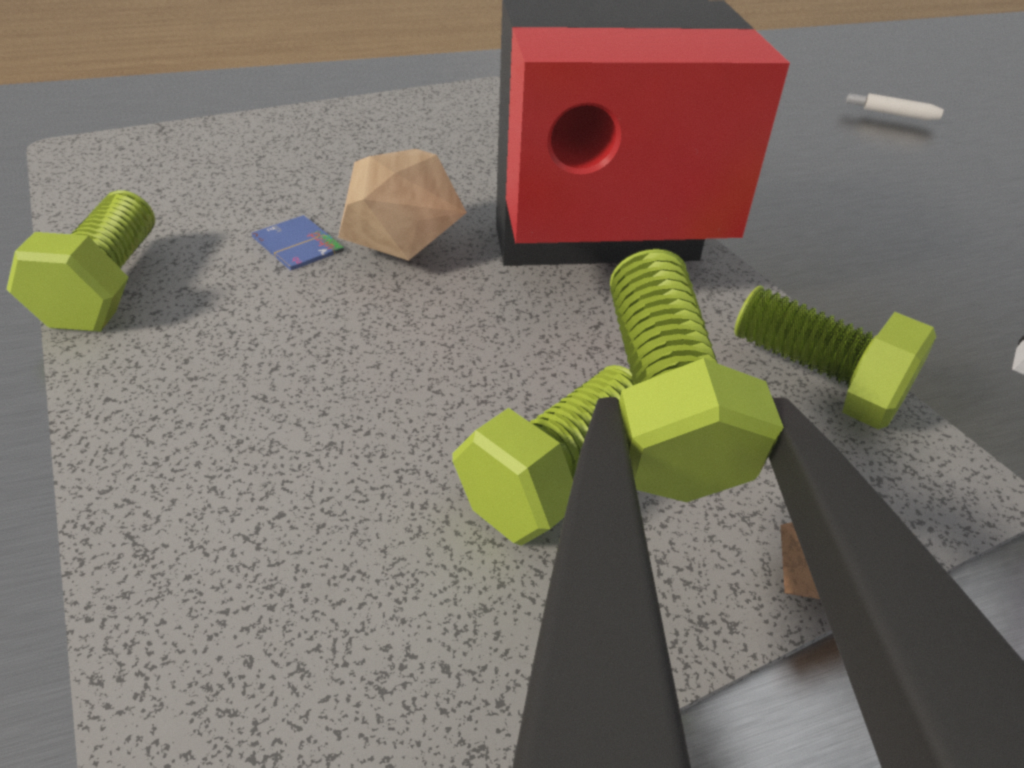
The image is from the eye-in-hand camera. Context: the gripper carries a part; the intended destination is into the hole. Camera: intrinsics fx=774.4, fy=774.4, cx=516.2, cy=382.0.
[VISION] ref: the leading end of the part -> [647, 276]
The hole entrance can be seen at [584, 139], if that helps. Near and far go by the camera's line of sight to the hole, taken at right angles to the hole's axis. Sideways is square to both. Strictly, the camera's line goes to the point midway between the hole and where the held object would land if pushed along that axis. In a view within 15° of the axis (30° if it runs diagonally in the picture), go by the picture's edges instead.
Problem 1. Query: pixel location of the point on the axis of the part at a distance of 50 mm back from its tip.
[694, 439]

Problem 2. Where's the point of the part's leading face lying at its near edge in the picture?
[636, 253]

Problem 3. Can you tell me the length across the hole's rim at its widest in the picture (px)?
68 px

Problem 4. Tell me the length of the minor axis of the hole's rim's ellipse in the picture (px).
60 px

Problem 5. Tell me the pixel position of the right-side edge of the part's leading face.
[681, 264]

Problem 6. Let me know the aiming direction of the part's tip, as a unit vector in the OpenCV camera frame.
[-0.10, -0.78, 0.62]

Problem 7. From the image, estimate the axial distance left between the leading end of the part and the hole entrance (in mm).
70.7 mm

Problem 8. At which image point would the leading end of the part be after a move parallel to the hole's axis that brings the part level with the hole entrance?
[594, 153]

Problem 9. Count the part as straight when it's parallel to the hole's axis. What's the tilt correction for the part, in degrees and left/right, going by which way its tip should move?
5° left

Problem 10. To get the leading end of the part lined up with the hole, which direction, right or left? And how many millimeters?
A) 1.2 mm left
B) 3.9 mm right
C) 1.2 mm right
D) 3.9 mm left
A

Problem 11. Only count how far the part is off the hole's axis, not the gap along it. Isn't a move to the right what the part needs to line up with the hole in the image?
No

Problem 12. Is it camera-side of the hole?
No.

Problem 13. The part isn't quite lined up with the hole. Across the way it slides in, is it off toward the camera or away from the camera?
away

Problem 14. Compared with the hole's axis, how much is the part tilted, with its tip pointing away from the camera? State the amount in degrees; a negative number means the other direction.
-8

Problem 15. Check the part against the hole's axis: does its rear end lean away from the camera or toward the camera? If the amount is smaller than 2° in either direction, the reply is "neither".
Away
